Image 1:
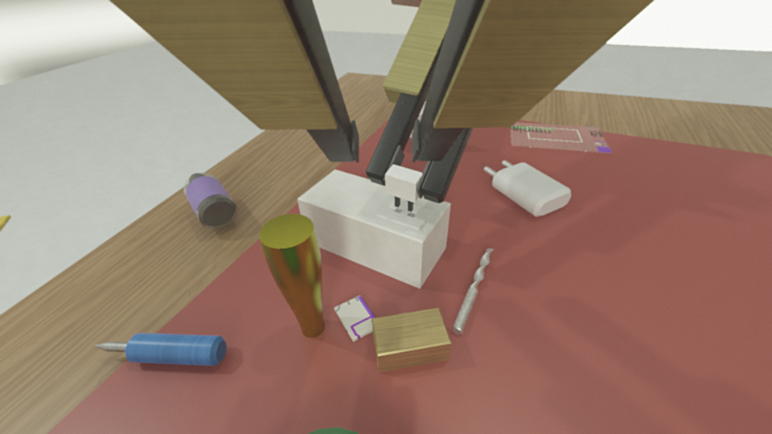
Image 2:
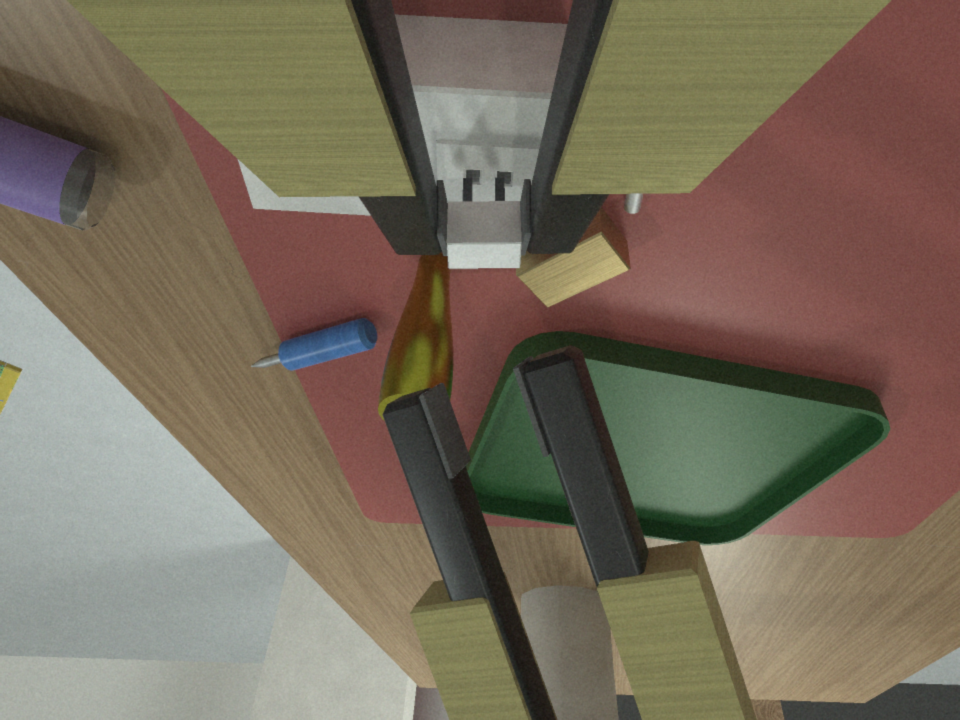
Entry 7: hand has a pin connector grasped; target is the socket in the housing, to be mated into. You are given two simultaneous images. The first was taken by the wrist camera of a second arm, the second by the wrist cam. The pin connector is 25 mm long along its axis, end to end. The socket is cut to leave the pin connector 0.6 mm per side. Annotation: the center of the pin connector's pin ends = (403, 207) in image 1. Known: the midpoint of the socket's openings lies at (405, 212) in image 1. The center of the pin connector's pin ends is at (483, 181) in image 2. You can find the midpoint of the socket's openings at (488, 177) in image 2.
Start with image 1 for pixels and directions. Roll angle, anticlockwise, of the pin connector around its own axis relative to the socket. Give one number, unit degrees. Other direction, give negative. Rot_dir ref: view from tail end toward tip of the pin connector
2
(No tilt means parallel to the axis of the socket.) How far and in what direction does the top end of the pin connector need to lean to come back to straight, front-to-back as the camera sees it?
8° away from the camera
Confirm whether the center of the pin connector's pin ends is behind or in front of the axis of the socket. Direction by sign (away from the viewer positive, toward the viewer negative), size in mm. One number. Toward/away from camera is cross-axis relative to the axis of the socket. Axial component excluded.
1
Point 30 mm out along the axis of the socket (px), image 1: (405, 165)
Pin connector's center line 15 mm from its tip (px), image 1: (404, 187)
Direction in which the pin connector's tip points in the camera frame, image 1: [0.04, 0.68, 0.73]
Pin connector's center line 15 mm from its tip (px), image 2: (484, 225)
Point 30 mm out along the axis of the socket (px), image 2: (481, 258)
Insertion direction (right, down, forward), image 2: [0.06, -0.78, 0.62]
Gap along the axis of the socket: 2 mm
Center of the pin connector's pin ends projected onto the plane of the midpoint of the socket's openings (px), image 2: (484, 175)
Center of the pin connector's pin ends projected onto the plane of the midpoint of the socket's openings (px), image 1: (403, 211)
